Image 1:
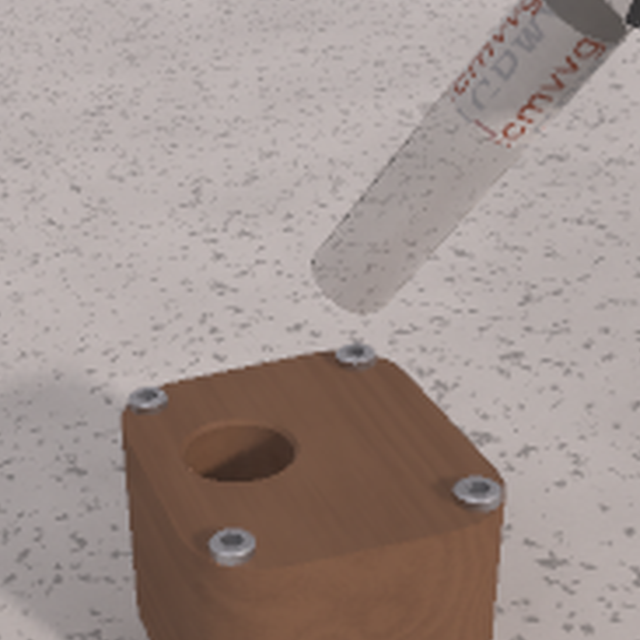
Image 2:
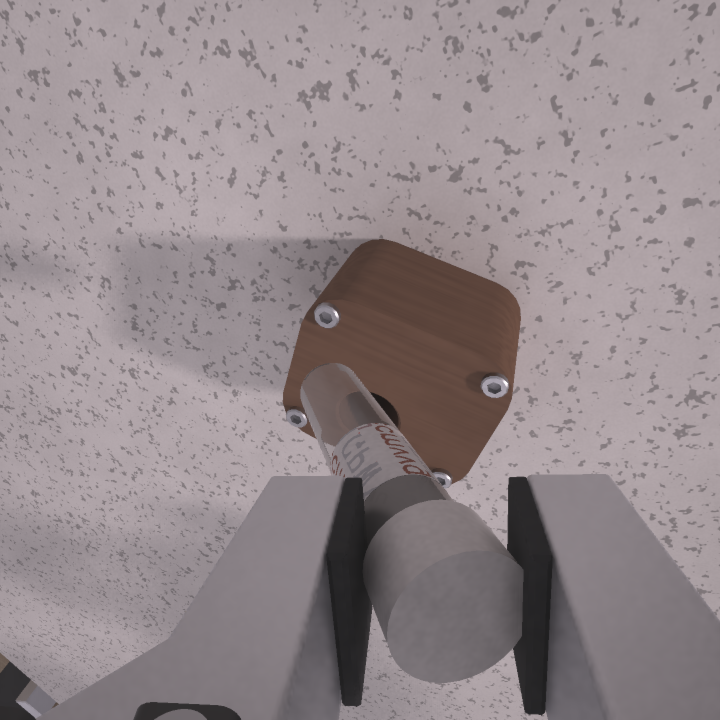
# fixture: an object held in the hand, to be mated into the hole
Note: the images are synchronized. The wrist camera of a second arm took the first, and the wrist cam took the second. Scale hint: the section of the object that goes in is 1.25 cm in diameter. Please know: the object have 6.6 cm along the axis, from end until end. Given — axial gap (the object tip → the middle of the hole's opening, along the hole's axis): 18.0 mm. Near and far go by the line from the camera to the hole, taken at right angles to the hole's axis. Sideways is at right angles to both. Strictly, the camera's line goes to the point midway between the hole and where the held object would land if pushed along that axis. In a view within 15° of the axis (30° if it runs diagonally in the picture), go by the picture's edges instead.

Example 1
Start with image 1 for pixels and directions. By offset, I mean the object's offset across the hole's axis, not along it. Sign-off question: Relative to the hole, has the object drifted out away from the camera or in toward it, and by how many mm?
Out away from the camera, 15.2 mm
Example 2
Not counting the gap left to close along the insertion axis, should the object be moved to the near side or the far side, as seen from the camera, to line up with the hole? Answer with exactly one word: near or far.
near
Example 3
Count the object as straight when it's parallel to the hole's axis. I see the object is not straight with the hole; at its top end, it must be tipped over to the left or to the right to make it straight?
It must be tipped to the left.
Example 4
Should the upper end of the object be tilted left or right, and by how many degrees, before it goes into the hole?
Left, 32 degrees
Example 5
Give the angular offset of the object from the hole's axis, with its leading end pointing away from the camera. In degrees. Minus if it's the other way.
15
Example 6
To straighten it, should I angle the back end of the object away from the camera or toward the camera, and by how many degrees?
Away from the camera, 15 degrees
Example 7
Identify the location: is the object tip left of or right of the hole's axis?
Right
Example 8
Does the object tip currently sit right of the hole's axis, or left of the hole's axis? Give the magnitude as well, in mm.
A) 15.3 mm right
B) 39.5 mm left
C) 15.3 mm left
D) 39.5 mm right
A
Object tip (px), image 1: (346, 283)
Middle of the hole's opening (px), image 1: (238, 449)
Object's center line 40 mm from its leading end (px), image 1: (533, 64)
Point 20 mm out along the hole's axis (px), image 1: (234, 326)
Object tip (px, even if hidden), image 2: (329, 390)
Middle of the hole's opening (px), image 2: (367, 418)
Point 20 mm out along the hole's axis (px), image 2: (343, 474)
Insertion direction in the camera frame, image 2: [0.28, -0.54, 0.79]
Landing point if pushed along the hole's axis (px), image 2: (355, 344)
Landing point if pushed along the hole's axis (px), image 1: (344, 392)
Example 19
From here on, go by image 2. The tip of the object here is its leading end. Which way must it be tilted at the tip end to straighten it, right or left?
right
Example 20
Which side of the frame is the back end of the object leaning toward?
Right
